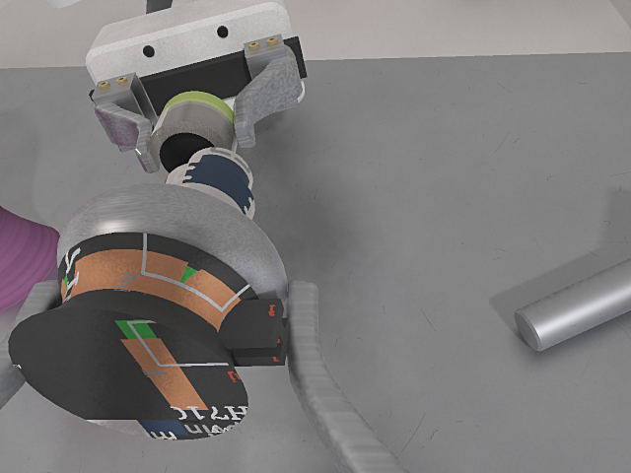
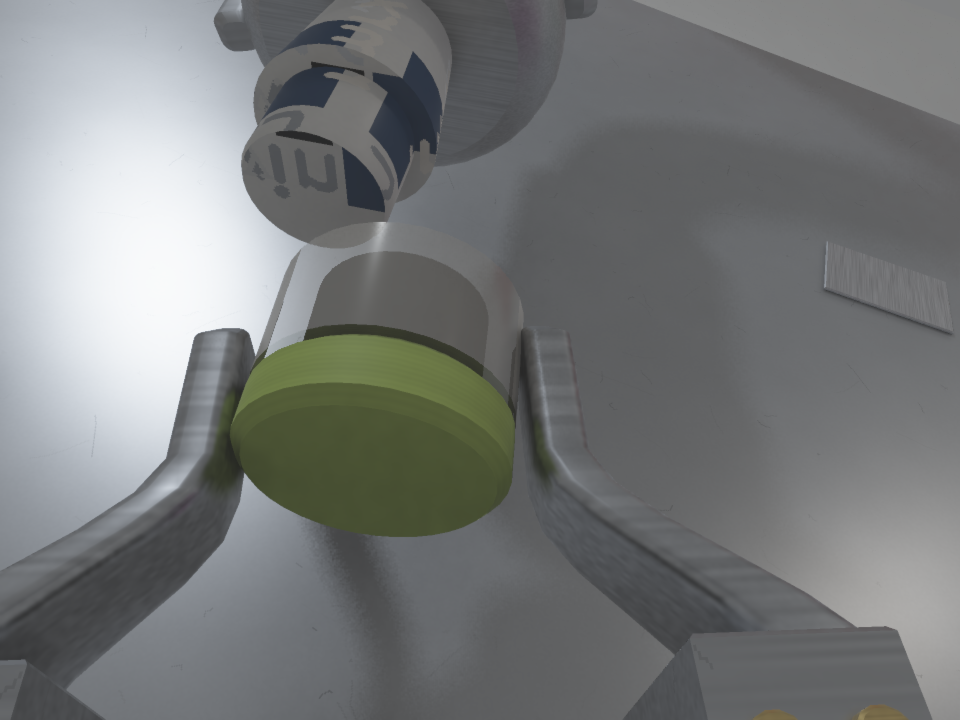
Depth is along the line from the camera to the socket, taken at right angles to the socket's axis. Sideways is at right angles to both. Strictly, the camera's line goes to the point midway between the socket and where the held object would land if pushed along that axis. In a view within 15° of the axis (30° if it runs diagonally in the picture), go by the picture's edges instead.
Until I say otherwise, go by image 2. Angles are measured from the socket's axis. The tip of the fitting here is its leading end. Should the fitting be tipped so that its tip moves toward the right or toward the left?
Its tip should move toward the right.
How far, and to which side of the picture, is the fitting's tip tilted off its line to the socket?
6° to the left
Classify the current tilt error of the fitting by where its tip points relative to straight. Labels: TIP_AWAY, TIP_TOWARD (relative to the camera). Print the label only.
TIP_AWAY
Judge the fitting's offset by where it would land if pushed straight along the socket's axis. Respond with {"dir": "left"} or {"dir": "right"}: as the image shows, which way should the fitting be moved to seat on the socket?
{"dir": "right"}
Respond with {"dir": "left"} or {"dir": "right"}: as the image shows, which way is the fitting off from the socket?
{"dir": "left"}
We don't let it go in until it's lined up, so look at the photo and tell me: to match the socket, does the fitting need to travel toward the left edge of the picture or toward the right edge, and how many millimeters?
Toward the right edge, 15 mm
